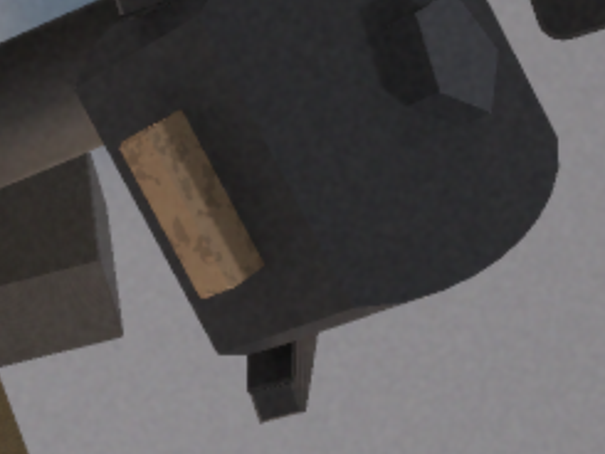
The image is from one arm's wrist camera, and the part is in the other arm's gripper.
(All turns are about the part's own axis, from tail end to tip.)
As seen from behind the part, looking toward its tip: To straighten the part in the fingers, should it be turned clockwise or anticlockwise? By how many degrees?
13.2° anticlockwise
